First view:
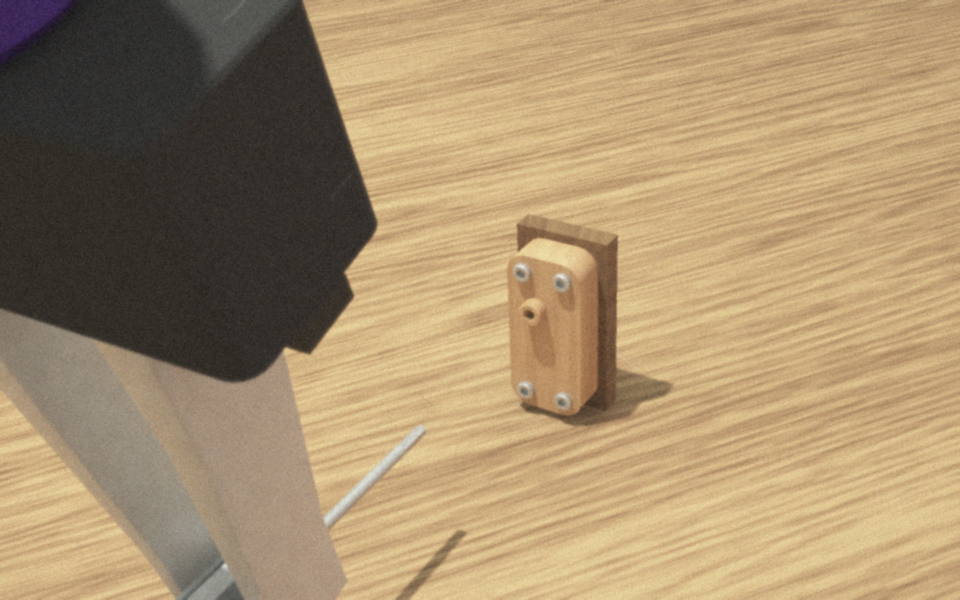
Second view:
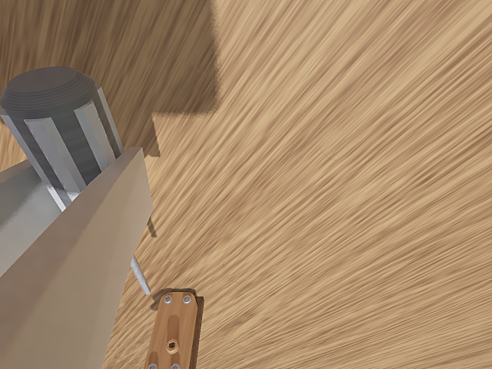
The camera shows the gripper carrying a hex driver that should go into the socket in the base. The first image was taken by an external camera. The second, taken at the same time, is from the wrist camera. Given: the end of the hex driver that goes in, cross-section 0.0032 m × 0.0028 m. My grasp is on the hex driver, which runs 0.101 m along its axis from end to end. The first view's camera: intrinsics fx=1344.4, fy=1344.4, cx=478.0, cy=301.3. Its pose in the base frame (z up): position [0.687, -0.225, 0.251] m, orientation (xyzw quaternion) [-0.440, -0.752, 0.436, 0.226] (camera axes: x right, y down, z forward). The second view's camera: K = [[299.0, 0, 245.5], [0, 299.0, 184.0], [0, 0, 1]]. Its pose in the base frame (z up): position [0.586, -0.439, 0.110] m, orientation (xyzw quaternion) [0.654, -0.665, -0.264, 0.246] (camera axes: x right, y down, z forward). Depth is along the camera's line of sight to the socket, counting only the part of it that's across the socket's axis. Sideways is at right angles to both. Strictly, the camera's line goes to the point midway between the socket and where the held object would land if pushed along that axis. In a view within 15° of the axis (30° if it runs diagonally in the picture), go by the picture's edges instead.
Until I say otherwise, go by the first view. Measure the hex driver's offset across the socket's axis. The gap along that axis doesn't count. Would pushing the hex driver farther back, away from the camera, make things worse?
Yes

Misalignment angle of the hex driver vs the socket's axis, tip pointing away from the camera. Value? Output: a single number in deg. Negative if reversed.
0

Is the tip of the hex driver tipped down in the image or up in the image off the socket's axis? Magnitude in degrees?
0°

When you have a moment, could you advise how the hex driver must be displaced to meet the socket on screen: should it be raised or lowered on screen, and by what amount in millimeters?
Raised, 2 mm

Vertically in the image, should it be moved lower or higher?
Higher

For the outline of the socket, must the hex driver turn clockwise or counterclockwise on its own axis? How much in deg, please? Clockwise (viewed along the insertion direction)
Hard to tell from this view: probably between 11° clockwise and 18° counterclockwise. I'd look again from closer, or from another side.

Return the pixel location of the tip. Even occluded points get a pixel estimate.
[421, 429]

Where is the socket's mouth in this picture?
[529, 315]

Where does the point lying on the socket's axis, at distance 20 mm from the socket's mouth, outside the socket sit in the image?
[494, 349]

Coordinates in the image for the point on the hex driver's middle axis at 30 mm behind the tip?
[355, 495]

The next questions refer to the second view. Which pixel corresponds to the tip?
[147, 291]

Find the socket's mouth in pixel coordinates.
[171, 344]

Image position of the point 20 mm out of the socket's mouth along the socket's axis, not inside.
[164, 330]

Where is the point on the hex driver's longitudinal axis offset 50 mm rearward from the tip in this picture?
[113, 221]

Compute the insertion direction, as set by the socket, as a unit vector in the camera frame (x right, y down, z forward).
[0.02, 0.74, 0.67]

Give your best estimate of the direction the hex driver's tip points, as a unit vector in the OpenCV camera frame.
[0.02, 0.74, 0.67]

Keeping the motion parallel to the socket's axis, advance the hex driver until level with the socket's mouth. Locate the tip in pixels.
[171, 340]

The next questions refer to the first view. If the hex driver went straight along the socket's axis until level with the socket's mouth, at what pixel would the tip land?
[530, 322]
